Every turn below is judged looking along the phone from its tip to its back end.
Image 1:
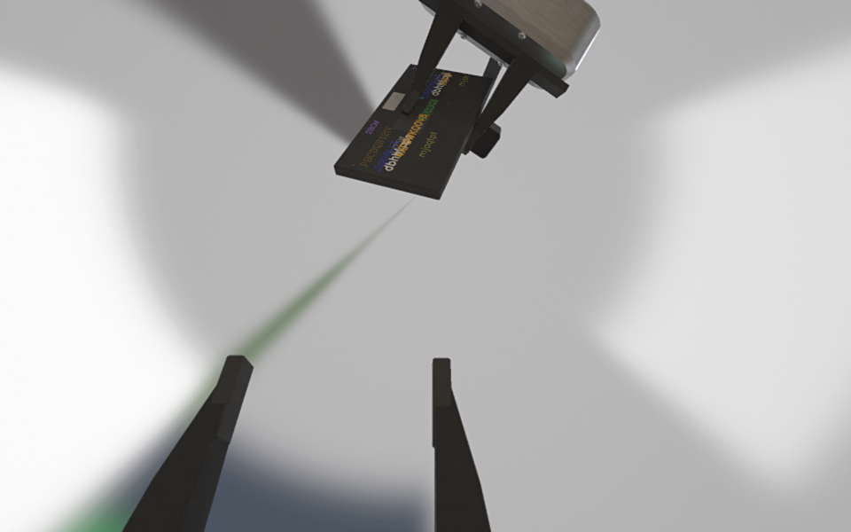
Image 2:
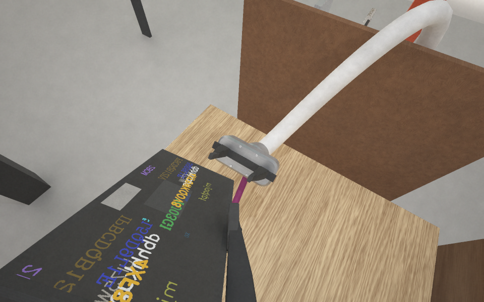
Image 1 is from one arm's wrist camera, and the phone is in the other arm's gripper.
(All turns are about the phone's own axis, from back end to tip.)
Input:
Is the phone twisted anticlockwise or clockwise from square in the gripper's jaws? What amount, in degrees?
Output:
Anticlockwise, 25°
